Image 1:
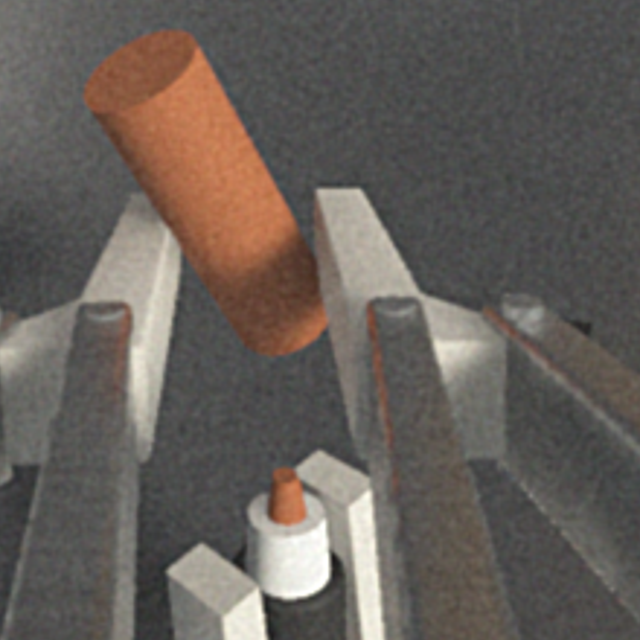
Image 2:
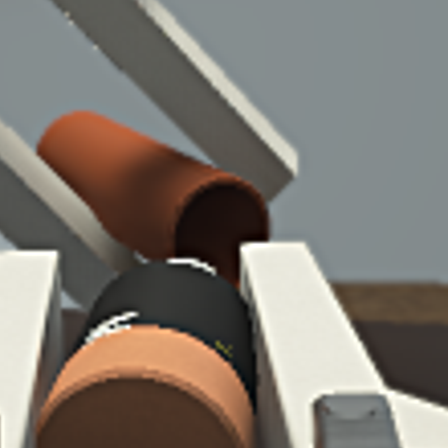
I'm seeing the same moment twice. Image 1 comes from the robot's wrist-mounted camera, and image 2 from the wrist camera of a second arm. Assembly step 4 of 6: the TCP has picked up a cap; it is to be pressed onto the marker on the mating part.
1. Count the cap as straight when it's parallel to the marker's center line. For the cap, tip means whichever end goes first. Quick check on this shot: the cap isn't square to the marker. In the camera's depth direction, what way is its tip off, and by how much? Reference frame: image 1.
Away from the camera, 24.9°
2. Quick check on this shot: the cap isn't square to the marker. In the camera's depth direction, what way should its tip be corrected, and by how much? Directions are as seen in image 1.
Toward the camera, 24.9°
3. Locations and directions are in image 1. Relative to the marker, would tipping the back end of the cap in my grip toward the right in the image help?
Yes
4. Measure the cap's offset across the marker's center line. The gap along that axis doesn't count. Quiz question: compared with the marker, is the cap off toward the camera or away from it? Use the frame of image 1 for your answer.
Away from it
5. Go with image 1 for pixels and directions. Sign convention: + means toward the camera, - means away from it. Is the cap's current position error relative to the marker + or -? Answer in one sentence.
The error is -.
